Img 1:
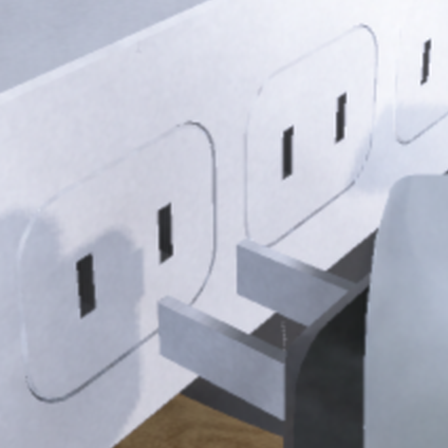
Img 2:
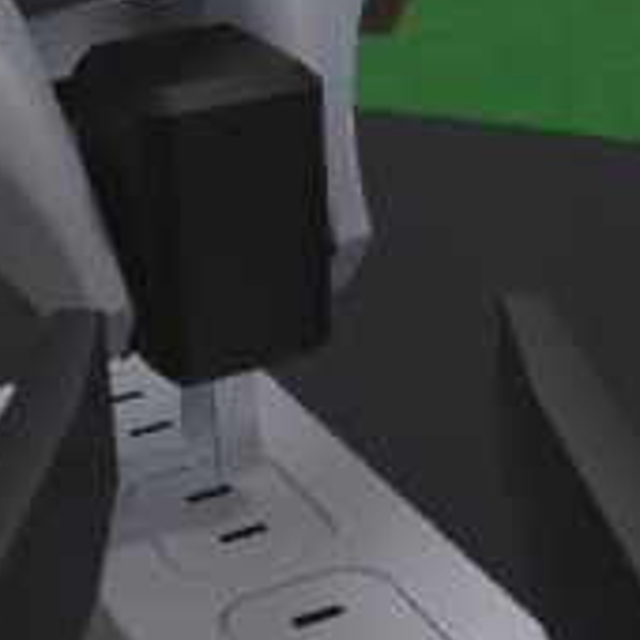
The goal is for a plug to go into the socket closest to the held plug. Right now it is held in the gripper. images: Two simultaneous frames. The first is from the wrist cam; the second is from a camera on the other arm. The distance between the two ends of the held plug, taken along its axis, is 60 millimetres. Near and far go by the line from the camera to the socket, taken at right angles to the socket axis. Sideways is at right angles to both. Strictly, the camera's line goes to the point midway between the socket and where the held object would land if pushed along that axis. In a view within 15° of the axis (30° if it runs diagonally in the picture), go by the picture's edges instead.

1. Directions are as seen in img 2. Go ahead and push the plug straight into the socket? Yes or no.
Yes. It's lined up and straight, so guide it straight in.
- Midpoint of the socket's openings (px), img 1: (127, 258)
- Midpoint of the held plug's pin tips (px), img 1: (201, 293)
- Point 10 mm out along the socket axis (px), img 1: (199, 293)
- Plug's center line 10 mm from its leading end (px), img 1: (282, 331)
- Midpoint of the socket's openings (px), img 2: (226, 513)
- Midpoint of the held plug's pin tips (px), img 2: (221, 453)
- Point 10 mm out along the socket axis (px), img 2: (221, 454)
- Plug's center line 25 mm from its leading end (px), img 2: (209, 295)
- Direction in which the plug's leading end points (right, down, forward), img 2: [0.04, 0.86, 0.51]
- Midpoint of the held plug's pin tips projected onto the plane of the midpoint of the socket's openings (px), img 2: (226, 513)
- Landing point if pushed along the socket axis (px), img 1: (127, 258)
